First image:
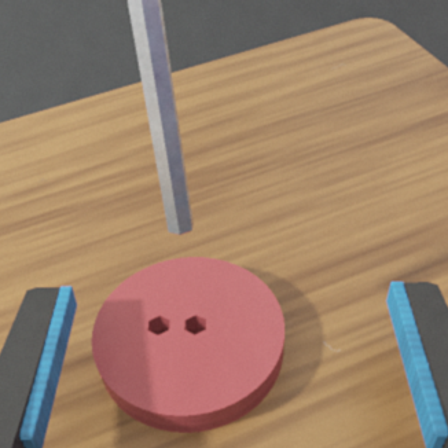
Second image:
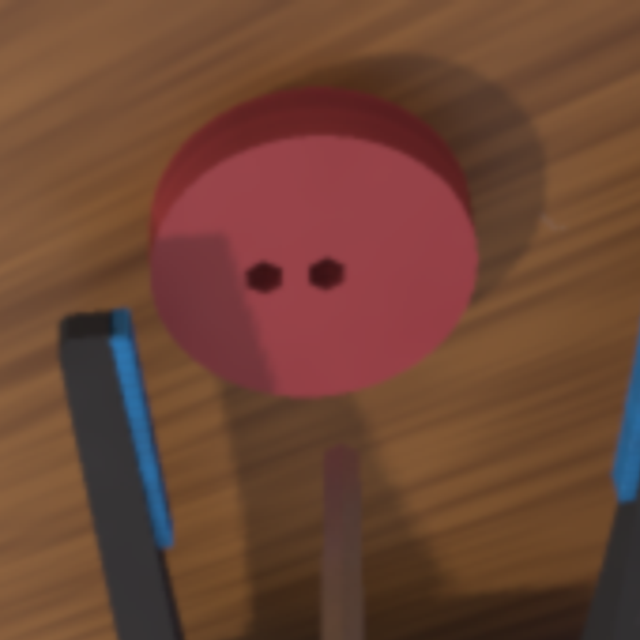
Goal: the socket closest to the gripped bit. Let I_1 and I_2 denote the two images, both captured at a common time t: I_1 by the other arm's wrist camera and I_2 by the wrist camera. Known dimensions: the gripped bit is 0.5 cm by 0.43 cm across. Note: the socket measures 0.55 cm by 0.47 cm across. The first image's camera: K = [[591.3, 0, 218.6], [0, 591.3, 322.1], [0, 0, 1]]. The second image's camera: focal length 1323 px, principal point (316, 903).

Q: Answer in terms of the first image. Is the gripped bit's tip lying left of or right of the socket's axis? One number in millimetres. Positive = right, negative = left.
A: 0

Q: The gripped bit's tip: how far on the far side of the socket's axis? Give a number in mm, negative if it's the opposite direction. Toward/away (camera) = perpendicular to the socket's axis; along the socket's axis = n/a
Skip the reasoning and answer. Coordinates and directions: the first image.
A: 0

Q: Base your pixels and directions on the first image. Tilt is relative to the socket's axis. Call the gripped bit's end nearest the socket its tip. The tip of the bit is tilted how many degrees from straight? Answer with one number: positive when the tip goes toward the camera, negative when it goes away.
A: +18°

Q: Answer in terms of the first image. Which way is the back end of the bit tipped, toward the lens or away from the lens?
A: Away from the lens

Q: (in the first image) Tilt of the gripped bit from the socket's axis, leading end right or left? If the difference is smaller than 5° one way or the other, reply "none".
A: none
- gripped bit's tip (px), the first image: (181, 229)
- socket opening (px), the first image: (195, 324)
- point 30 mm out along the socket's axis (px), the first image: (180, 226)
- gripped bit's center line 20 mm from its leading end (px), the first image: (163, 117)
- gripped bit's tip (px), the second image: (342, 459)
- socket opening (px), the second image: (326, 274)
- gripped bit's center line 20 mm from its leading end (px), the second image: (342, 564)
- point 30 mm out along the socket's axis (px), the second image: (341, 466)
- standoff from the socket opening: 29 mm
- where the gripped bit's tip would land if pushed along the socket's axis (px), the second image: (327, 273)
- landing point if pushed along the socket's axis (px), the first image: (195, 324)
